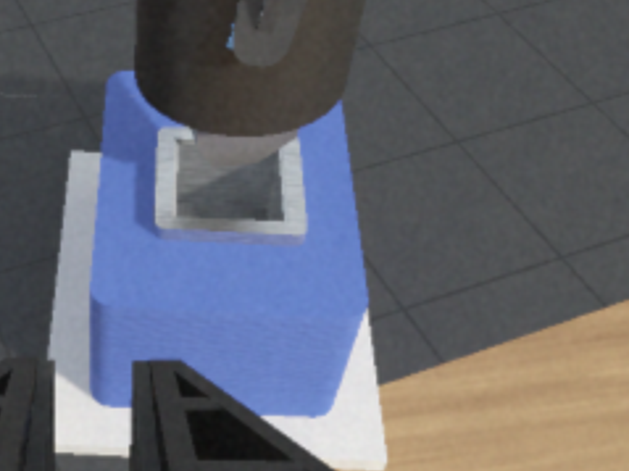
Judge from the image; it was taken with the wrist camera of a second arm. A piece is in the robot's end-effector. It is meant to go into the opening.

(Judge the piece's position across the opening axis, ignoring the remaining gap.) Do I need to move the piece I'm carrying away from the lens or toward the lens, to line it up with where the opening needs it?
I need to move it away from the lens.

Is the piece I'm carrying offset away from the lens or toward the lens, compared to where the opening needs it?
It's offset toward the lens.

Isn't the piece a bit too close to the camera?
Yes

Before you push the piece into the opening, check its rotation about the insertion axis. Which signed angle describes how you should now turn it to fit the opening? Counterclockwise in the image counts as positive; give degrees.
-12°
